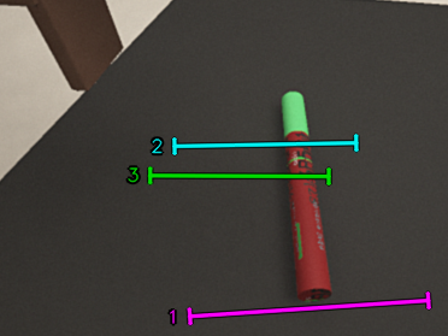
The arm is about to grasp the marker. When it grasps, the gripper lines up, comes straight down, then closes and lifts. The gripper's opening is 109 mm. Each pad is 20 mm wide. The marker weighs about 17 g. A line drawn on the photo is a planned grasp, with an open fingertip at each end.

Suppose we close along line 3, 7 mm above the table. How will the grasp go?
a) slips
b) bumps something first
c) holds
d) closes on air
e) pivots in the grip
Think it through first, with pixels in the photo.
Open fingertips: (150, 175) and (328, 176)
Way in: clear.
The fingers overlap it by 9 mm from their tips.
Width at the pads: 15 mm
Once gripped, the pads press on it head-on.
Weight: about 17 g
Center of mass: (300, 174), 1 mm horizontally from the middle of where it's gripped
The pads can hold that.
Answer: c
